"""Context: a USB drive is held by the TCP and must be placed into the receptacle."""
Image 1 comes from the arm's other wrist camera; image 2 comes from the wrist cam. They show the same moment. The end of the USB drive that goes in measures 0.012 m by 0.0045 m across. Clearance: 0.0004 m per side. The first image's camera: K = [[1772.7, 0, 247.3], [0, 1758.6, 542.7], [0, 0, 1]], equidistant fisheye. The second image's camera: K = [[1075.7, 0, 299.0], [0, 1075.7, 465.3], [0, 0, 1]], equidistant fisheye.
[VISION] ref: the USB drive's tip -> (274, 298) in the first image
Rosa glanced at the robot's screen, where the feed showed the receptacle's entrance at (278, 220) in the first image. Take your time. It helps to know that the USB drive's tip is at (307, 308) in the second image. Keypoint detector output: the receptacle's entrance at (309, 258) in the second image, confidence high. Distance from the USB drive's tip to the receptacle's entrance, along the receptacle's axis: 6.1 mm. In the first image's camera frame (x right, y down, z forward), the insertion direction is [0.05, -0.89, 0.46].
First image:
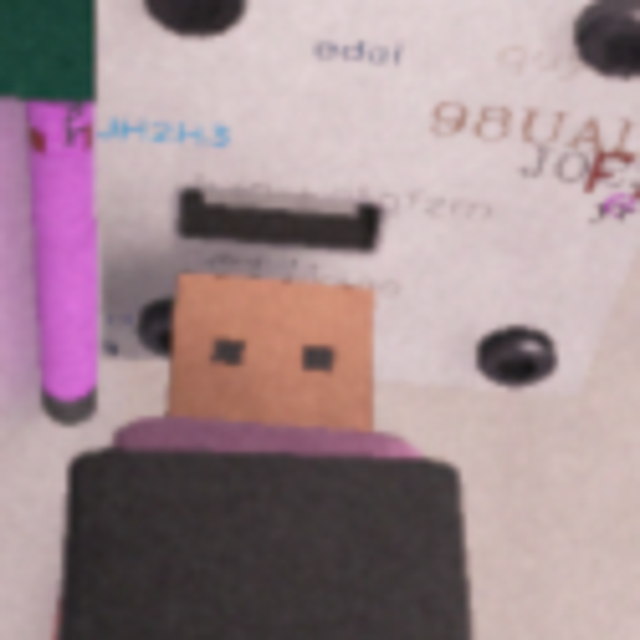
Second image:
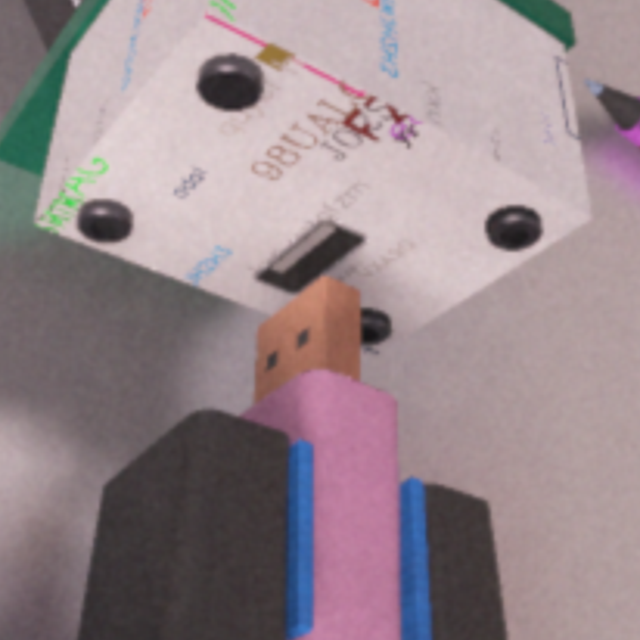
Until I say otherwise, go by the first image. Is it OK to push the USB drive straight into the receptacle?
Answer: Yes. It's lined up and straight, so guide it straight in.
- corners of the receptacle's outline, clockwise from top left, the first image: (179, 187), (384, 203), (374, 253), (176, 237)
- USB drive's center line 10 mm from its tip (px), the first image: (266, 436)
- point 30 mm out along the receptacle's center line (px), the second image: (300, 531)
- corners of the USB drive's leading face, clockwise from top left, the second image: (256, 326), (324, 272), (362, 289), (292, 339)
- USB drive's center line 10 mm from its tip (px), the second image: (305, 395)
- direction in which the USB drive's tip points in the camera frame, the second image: [0.03, -0.91, 0.42]
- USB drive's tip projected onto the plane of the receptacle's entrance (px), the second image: (309, 258)
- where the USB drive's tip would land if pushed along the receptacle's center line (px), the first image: (278, 220)
